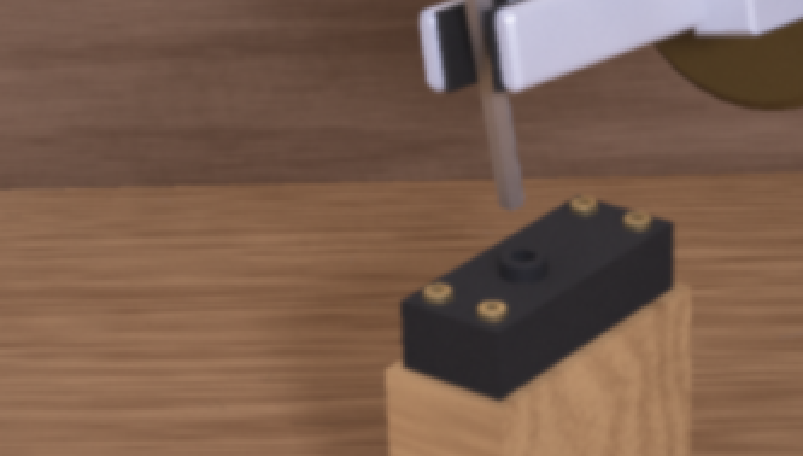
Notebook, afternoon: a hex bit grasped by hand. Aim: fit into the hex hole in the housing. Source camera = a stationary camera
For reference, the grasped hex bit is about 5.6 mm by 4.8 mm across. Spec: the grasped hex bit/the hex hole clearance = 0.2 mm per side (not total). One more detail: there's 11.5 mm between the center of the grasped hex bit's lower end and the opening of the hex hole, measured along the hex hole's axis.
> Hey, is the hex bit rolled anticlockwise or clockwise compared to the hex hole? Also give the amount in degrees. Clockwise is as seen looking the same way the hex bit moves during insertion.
Can't tell exactly from this view: somewhere between 33° clockwise and 9° anticlockwise. I'd look again from closer, or from another side.
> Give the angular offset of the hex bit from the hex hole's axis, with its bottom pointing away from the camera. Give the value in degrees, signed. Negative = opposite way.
+20
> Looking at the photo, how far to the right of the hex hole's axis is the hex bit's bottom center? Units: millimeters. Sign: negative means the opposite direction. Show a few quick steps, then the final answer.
Bottom at [512, 202], hex hole at [523, 256]
Gap along the axis ≈ 11.5 mm
Pushed straight in, it lands at [513, 253]
Its miss has a component of 9.7 px to the left
Scale that way ≈ 4.9 px/mm
Offset = 9.7 / 4.9 = 2.0 mm
Answer: -2.0
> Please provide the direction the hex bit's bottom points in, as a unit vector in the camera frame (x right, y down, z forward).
[0.23, 0.70, 0.68]
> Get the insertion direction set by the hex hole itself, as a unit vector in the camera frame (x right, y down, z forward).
[0.09, 0.90, 0.42]
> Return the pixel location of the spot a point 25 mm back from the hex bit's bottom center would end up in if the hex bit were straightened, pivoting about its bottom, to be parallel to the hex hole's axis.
[509, 90]
